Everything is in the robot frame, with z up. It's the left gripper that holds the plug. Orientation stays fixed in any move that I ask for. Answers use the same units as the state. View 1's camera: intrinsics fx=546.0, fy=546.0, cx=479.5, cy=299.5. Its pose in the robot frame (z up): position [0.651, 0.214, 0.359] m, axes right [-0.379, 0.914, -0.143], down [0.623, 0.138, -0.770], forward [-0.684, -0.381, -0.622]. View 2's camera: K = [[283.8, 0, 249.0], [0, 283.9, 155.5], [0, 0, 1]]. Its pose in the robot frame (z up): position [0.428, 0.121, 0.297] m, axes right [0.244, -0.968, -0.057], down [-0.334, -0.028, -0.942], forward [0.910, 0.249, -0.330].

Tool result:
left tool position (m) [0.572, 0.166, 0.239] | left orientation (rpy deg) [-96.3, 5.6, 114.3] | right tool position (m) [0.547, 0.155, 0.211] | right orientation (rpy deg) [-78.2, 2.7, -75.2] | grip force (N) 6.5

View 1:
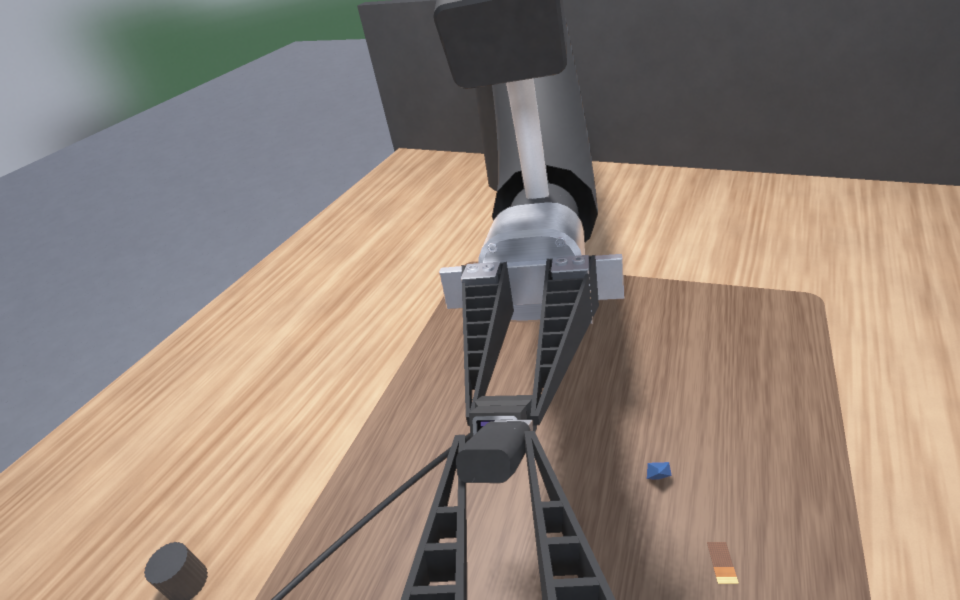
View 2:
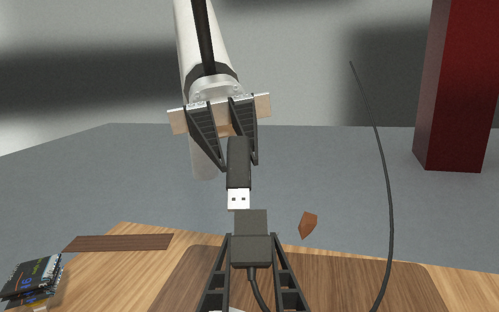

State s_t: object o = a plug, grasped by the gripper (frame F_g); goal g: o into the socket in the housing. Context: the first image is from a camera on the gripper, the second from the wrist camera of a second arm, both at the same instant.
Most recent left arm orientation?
[-96.3, 5.6, 114.3]
